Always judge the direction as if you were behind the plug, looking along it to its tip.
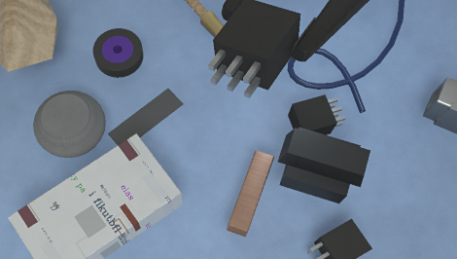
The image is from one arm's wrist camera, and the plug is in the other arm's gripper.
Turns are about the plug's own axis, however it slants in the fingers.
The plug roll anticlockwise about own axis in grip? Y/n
no
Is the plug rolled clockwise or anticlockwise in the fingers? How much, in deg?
14 degrees clockwise
